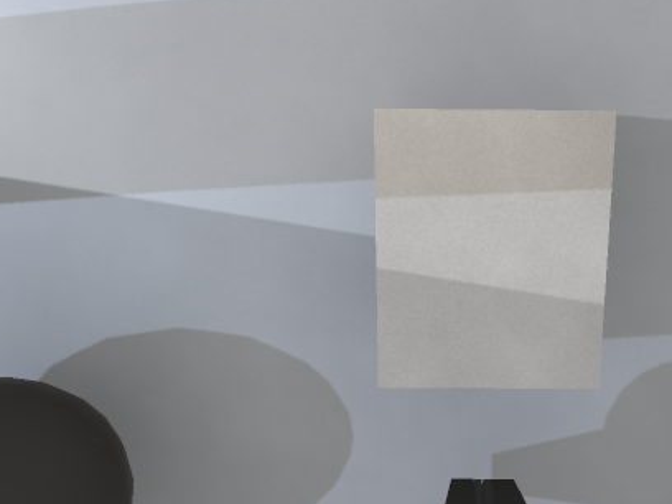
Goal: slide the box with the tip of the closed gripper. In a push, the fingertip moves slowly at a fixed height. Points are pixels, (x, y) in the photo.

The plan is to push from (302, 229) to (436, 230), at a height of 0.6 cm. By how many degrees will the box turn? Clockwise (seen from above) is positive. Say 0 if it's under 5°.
0
